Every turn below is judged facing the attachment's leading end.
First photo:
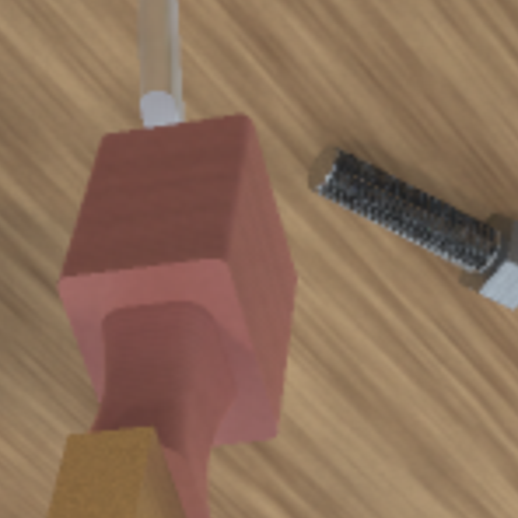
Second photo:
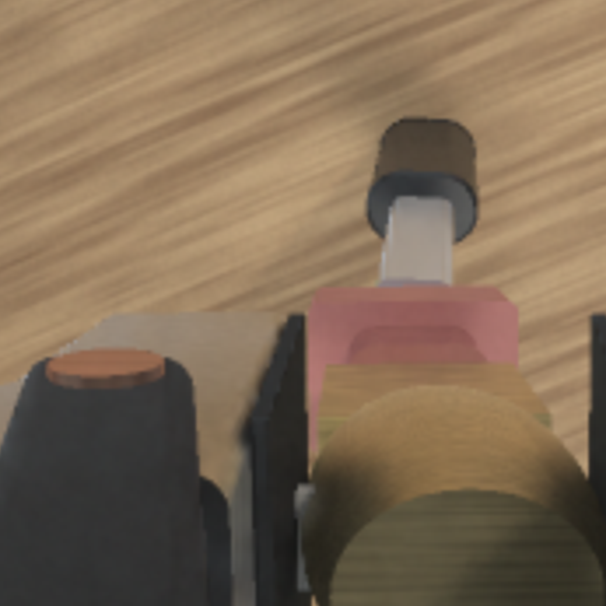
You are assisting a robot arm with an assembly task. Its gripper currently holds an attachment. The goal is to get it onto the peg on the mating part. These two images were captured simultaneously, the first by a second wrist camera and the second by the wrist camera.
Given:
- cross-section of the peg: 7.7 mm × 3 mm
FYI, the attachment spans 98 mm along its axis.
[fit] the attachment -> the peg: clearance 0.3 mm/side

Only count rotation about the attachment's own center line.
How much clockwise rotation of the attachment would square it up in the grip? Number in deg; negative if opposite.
0
